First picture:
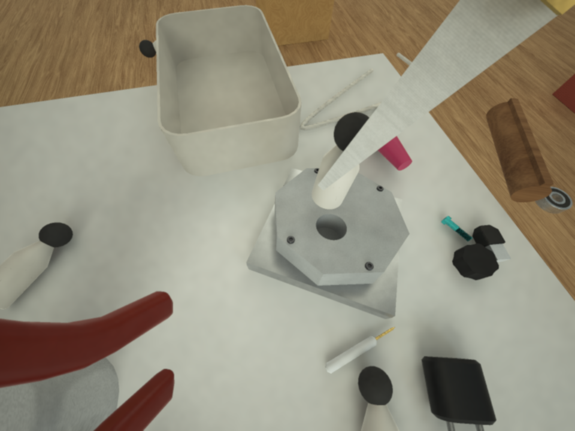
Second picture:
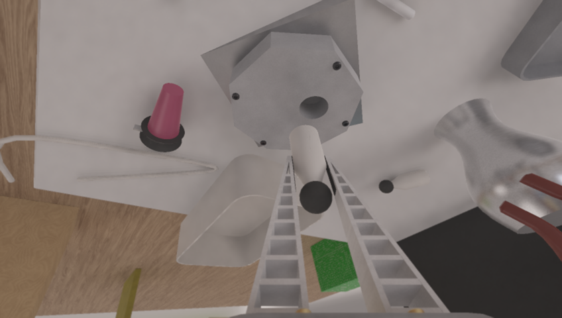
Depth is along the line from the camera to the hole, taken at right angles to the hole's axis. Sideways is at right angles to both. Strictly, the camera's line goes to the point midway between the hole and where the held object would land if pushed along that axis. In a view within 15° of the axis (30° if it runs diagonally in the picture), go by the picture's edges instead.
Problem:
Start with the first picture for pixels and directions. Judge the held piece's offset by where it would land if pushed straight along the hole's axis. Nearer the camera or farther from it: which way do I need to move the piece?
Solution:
Nearer the camera.

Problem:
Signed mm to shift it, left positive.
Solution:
-11.3 mm

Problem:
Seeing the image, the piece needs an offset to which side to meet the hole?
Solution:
The right

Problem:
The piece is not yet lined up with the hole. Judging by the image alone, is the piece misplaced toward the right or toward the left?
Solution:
Toward the left

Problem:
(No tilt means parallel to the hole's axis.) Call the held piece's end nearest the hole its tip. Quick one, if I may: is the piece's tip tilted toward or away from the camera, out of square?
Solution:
Away

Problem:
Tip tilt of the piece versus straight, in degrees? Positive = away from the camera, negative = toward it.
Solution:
+4°

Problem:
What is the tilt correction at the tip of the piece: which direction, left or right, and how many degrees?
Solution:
Right, 4°

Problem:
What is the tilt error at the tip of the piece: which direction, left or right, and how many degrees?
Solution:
Left, 4°
